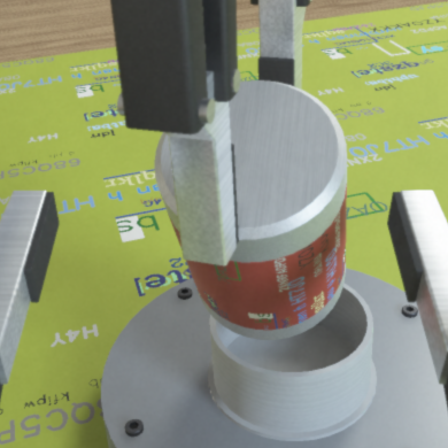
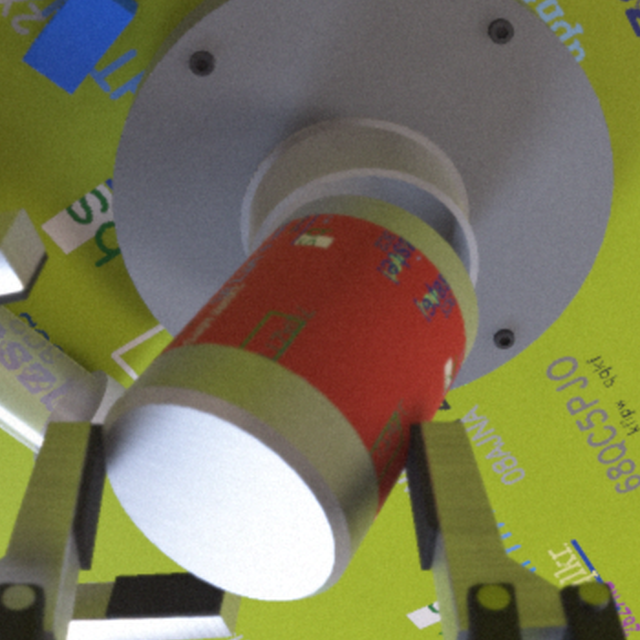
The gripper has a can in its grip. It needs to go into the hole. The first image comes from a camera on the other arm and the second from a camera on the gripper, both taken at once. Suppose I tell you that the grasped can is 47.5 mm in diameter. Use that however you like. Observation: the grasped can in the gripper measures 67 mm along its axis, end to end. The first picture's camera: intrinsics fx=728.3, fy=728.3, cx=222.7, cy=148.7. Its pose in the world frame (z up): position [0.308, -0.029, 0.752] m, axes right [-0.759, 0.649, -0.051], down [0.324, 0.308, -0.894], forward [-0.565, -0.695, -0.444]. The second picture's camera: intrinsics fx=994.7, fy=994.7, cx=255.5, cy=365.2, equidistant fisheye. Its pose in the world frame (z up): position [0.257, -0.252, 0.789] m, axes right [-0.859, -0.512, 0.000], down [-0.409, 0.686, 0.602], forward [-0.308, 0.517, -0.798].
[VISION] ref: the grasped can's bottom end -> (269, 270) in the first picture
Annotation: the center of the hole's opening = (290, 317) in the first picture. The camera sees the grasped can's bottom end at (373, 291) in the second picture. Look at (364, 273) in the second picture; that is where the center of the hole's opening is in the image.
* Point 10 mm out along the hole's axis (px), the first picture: (290, 293)
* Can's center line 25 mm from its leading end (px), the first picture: (263, 232)
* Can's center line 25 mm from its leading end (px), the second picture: (322, 360)
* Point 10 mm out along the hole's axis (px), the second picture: (368, 297)
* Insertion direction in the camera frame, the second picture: [0.00, -0.60, 0.80]
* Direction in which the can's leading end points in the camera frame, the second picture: [0.47, -0.58, 0.66]
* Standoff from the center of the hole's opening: 18 mm
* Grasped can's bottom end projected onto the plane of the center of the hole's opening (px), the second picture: (365, 248)
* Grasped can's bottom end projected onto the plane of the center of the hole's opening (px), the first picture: (271, 314)

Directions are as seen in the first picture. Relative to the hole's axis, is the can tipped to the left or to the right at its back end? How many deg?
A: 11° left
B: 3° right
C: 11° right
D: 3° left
D

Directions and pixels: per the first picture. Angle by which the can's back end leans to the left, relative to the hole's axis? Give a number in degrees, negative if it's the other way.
3

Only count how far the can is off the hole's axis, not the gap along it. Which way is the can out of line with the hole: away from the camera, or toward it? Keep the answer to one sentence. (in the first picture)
It is out of line away from the camera.

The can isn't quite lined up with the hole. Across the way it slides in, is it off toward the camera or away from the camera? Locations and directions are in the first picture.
away

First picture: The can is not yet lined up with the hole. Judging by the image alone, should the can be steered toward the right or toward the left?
Toward the right

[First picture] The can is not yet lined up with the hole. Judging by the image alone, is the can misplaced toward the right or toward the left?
Toward the left

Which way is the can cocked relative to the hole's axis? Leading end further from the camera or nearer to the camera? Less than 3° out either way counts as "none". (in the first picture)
Further

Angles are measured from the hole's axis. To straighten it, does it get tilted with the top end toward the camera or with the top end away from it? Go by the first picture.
Top away
